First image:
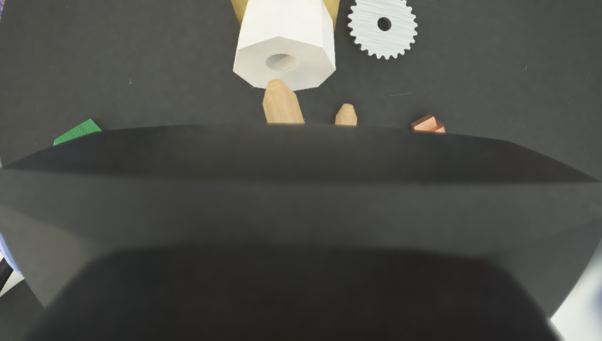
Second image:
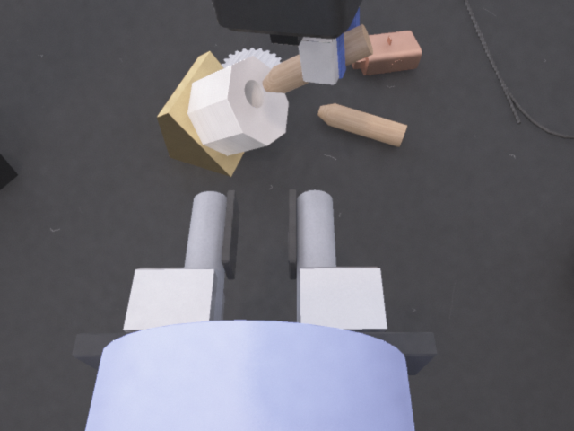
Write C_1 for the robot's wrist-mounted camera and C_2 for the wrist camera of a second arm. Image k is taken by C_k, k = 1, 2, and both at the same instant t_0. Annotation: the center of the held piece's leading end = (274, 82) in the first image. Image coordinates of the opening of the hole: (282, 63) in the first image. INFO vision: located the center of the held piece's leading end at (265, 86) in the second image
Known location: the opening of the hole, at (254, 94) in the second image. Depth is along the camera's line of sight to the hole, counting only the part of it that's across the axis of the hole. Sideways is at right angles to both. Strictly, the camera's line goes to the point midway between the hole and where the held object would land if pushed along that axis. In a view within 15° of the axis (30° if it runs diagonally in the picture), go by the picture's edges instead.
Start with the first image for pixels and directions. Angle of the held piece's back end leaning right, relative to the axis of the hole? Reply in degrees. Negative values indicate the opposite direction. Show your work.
Tip at (274, 82)
20 mm back along its center line: (285, 121)
If it were straight, that would be at (271, 121)
The difference has a component of 13.8 px right
At about 2.26 px/mm, that's 13.8 / 2.26 = 6.1 mm
Its back end leans asin(6.1 / 20) = 18° that way, so its tip points left
Answer: 18
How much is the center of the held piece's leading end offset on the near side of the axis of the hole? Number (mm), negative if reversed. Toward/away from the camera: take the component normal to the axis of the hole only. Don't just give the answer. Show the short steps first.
The first image: tip at (274, 82), hole at (282, 63)
The second image: tip at (265, 86), hole at (254, 94)
Let g be the gap along the axis, d the offset away from the first image's camera, and s the offset to the right in the first image
s ≈ -3.1 mm
In the first image it looks 9.2 mm out along the axis: 0.83 g + 0.56 d + 0.01 s = 9.2
In the second image it looks -2.0 mm across the axis (down is positive): 0.94 d - 0.35 s = -2.0
Solving: g = 13.3 mm, d = -3.3 mm
Answer: 3.3
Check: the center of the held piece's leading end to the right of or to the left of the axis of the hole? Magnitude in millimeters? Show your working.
Tip at (274, 82), hole at (282, 63)
Gap along the axis ≈ 13.3 mm
Pushed straight in, it lands at (276, 59)
Its miss has a component of 6.3 px left
Scale that way ≈ 2.01 px/mm
Offset = 6.3 / 2.01 = 3.1 mm
Answer: 3.1 mm left
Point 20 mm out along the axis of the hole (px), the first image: (279, 98)
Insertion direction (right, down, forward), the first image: [0.02, -0.99, 0.14]
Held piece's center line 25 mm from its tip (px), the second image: (303, 68)
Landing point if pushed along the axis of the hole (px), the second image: (249, 92)
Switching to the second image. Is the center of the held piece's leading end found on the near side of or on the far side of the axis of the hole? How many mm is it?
4.1 mm to the near side
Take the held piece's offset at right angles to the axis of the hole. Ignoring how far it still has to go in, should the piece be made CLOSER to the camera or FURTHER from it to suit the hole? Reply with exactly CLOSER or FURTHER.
FURTHER
